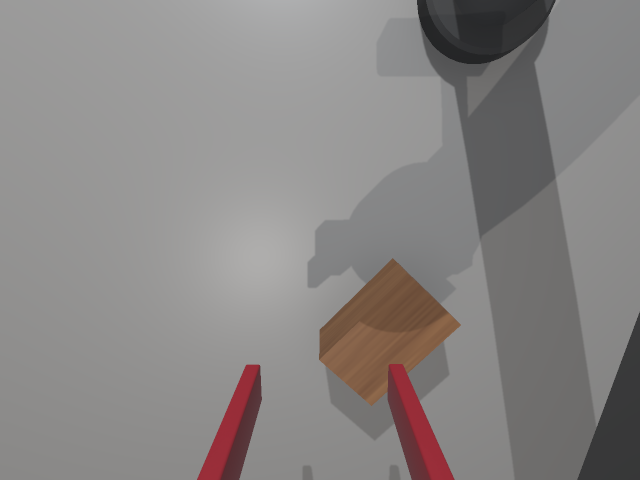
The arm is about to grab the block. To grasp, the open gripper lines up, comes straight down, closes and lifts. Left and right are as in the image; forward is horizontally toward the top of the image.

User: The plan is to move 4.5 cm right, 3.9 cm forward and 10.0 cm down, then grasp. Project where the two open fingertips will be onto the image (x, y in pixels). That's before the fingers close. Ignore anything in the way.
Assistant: (339, 260) and (419, 259)

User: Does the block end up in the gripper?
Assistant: No

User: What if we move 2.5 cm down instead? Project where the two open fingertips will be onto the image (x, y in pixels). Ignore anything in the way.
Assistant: (270, 354) and (378, 353)

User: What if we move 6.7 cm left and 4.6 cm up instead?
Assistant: (57, 456) and (229, 456)

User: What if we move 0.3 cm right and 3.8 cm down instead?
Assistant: (277, 343) and (379, 343)

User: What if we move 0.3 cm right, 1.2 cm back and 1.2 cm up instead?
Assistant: (263, 419) and (397, 419)
